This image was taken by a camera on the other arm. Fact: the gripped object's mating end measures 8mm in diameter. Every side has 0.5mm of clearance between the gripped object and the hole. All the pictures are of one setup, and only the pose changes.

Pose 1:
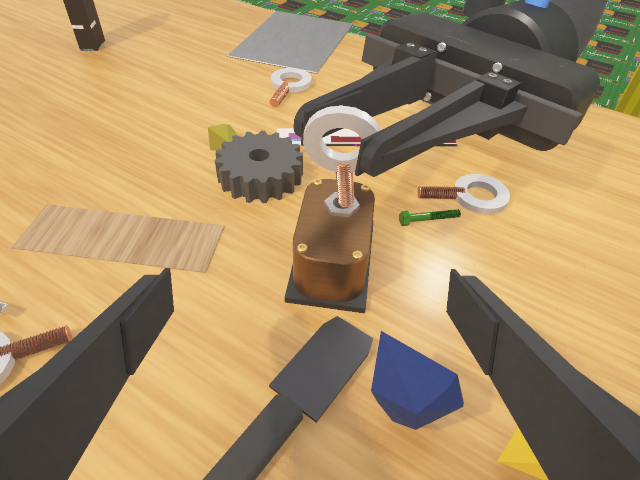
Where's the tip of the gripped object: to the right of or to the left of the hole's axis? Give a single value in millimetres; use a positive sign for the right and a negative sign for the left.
2.0
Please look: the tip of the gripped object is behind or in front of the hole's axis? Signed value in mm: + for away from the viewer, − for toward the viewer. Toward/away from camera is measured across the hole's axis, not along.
-0.8
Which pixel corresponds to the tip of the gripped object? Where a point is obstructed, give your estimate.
(346, 201)
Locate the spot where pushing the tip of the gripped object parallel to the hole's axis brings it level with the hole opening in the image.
(345, 204)
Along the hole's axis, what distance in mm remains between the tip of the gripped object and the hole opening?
1.7 mm

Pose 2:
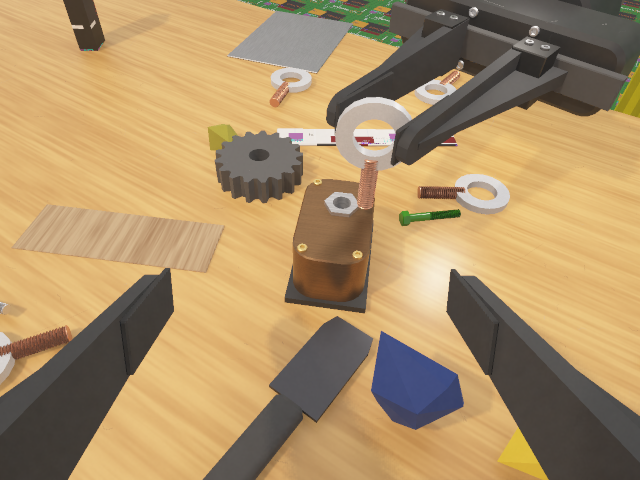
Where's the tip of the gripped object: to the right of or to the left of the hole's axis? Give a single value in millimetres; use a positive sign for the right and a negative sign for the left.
11.2
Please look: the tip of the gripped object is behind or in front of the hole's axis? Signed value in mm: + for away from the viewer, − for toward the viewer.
-3.3
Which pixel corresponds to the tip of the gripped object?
(364, 204)
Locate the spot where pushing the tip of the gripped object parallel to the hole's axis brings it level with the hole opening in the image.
(364, 209)
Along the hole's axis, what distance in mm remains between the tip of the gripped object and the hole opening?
3.4 mm

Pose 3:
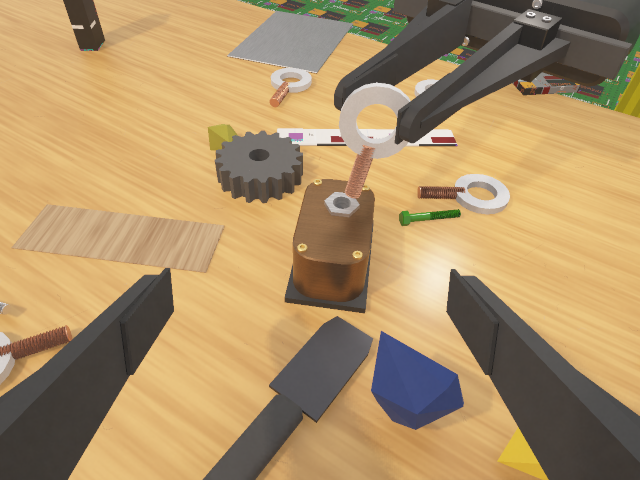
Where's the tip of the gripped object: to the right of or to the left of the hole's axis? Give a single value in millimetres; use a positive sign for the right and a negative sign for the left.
4.5
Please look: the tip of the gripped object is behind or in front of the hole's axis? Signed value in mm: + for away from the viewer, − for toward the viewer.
2.4
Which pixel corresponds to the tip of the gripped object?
(352, 194)
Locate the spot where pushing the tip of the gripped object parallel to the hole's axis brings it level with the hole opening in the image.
(351, 200)
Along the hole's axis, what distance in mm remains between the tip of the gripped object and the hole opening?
4.1 mm

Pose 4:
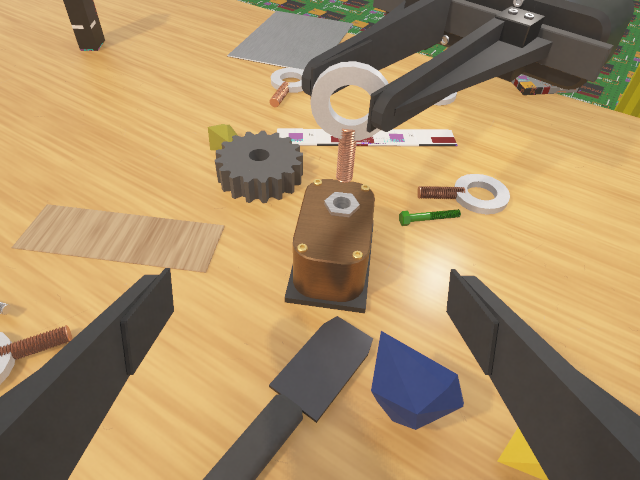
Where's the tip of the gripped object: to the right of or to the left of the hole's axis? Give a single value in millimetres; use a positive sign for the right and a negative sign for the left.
0.0
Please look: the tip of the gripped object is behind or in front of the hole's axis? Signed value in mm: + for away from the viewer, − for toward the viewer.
0.0
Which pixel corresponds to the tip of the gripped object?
(344, 177)
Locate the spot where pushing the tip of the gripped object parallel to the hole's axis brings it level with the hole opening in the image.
(342, 202)
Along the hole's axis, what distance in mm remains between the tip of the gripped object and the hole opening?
15.5 mm

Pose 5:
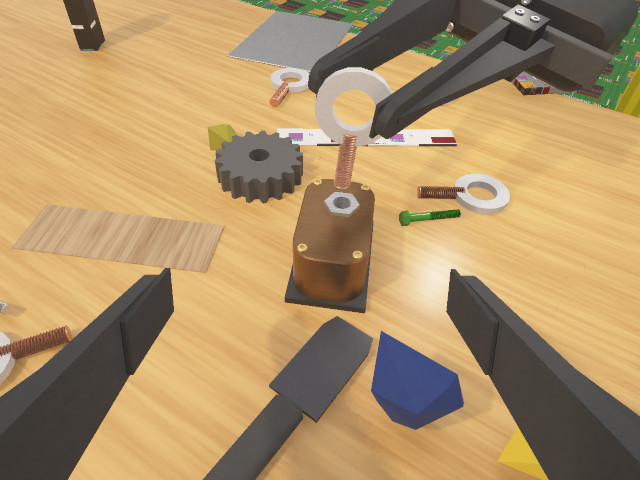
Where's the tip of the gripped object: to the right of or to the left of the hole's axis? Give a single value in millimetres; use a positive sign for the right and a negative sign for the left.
-0.9
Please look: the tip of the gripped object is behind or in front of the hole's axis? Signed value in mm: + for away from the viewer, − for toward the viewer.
-1.0
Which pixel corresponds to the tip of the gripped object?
(341, 184)
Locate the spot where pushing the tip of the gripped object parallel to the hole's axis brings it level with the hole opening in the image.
(340, 203)
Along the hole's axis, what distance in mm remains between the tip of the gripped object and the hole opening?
12.1 mm

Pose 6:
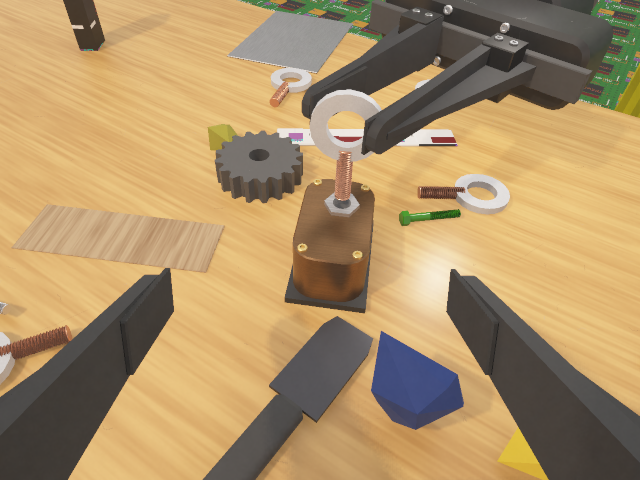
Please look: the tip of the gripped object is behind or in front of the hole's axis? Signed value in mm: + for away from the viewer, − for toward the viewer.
4.5
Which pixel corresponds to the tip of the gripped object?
(342, 196)
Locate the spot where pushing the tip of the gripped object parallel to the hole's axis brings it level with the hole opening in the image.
(342, 196)
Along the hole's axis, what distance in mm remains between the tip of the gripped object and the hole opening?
0.3 mm

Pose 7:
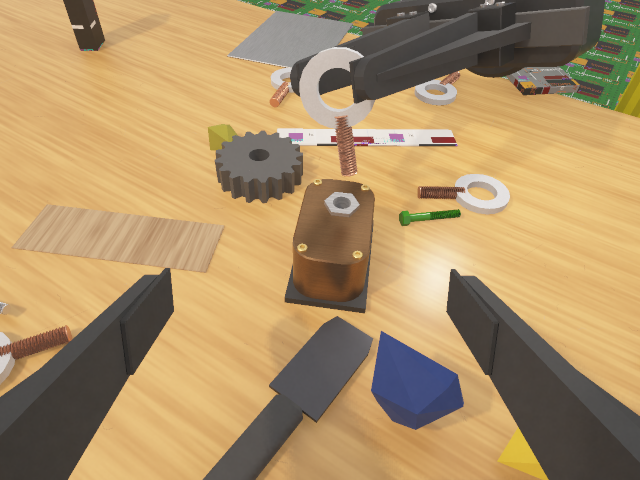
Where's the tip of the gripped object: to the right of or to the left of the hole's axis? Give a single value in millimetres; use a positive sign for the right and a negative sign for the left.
2.2
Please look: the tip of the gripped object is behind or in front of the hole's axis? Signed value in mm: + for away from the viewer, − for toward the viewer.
1.0
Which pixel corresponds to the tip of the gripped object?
(349, 173)
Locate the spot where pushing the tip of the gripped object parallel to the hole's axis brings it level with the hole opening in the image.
(346, 201)
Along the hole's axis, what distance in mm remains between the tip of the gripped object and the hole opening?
17.5 mm
